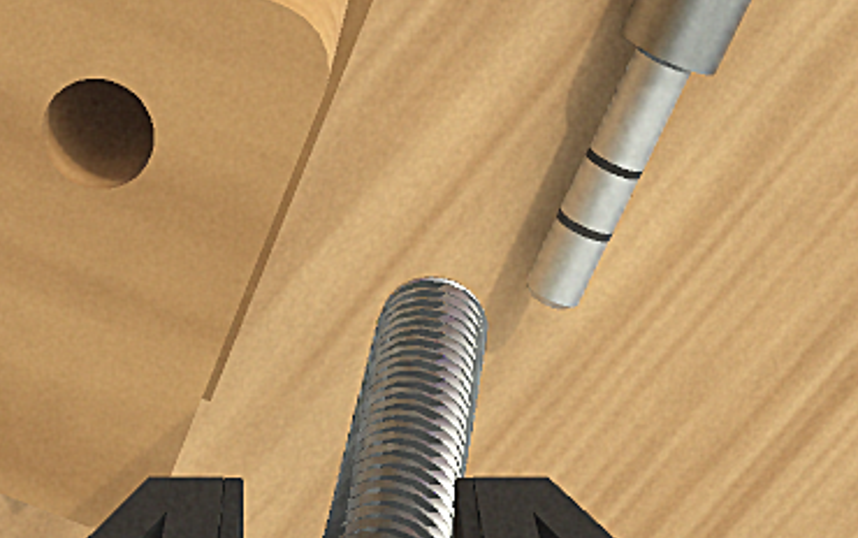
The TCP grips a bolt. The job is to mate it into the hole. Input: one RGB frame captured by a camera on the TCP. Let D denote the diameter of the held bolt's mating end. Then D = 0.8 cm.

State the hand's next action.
Tilt the bolt's rear end 6 degrees to the near side, pivoting on its leading end. Move the bolt 27 mm left and 3 mm to the near side. Then guide it straight in.
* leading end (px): (433, 323)
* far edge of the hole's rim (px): (85, 186)
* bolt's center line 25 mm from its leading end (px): (397, 497)
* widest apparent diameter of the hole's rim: 115 px
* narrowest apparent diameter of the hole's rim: 107 px
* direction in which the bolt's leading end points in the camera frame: [0.13, -0.53, 0.84]
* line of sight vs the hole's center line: 18 degrees
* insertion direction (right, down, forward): [0.07, -0.45, 0.89]
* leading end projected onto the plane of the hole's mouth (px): (436, 280)
